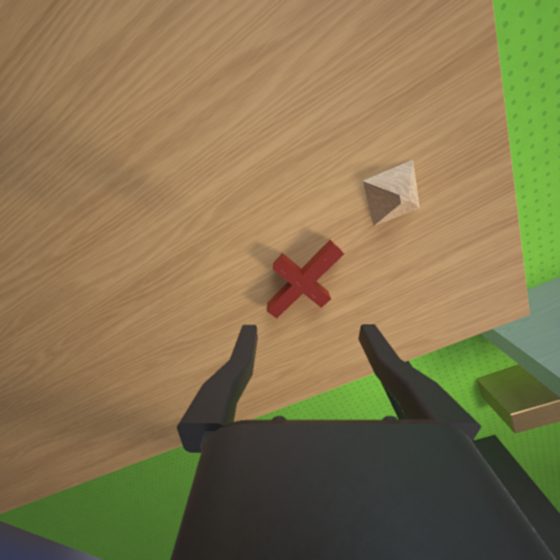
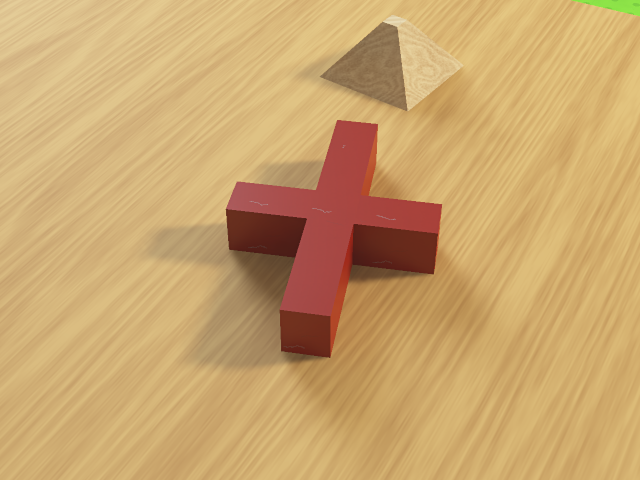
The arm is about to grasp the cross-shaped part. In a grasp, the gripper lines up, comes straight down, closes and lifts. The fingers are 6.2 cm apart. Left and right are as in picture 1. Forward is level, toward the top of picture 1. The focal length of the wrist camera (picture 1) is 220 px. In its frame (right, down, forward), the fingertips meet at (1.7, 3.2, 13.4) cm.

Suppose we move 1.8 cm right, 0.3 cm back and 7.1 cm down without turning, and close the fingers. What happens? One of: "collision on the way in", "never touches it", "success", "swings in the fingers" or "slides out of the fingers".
never touches it
